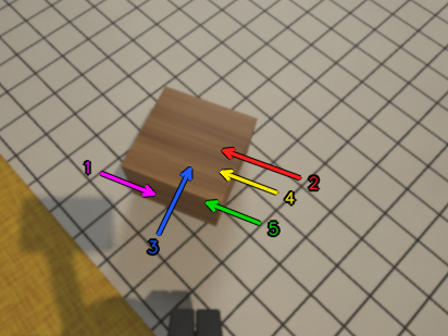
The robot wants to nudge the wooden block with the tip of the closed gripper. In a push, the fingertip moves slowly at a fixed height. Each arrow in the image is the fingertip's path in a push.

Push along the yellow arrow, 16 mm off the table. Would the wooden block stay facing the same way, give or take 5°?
Yes
